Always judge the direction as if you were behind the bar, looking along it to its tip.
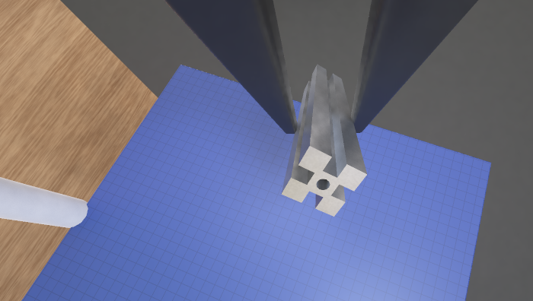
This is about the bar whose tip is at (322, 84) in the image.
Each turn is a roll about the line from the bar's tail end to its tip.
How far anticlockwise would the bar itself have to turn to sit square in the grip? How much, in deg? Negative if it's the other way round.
30
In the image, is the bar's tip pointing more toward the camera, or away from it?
away
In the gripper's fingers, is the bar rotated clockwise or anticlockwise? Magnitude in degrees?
clockwise, 30°
